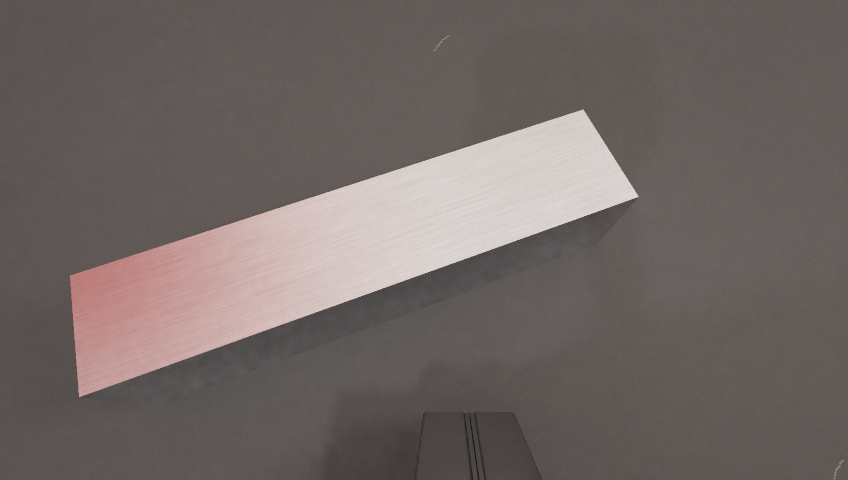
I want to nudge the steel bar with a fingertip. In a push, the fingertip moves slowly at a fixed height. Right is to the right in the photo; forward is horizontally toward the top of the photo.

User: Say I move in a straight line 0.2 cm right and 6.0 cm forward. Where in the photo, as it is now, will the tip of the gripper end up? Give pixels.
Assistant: (465, 226)

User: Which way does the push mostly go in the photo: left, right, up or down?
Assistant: up

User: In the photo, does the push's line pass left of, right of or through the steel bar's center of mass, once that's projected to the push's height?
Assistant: Right of it

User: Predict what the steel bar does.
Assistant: It slides, and turns counterclockwise by about 20° (seen from above).
